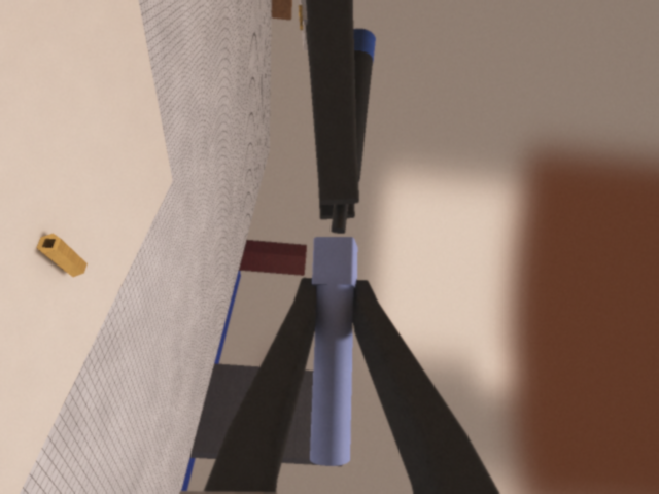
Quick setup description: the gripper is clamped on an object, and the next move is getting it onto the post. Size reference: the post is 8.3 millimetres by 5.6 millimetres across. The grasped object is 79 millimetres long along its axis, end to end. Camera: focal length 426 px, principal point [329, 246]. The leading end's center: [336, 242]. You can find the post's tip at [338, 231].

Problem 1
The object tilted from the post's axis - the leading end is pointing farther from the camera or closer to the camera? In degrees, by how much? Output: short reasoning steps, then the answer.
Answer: If it were straight, the object would be seen about 78° from end-on
It's seen about 77° from end-on
Its rear end leans 78 - 77 = 1° closer to the camera, so its leading end points farther from the camera
Answer: 1 degree farther
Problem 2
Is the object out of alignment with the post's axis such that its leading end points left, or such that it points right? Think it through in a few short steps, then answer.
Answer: Leading end at [336, 242]
50 mm back along its center line: [332, 374]
If it were straight, that would be at [321, 373]
The difference has a component of 11.2 px right
At about 2.72 px/mm, that's 11.2 / 2.72 = 4.1 mm
Its rear end leans asin(4.1 / 50) = 5° that way, so its leading end points left
Answer: left
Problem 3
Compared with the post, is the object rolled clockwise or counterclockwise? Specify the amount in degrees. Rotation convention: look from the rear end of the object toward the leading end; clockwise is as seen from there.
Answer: 9 degrees counterclockwise
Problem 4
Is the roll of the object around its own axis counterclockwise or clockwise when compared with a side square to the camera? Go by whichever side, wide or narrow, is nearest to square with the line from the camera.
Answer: counterclockwise
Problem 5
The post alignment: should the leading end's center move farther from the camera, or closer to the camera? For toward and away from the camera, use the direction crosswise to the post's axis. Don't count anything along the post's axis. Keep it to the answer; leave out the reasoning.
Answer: closer
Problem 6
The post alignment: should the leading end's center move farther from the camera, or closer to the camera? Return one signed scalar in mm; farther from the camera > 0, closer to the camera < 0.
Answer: -3.8
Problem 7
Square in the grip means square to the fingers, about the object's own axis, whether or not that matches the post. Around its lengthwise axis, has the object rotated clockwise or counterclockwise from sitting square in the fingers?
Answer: counterclockwise
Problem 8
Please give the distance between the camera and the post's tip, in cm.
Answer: 16.4 cm
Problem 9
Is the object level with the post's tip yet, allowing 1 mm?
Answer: no
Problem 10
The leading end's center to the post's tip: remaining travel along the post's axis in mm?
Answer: 3.6 mm
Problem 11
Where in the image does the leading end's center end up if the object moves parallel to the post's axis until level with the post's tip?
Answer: [337, 233]
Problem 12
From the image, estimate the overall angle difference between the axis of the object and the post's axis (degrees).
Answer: 5
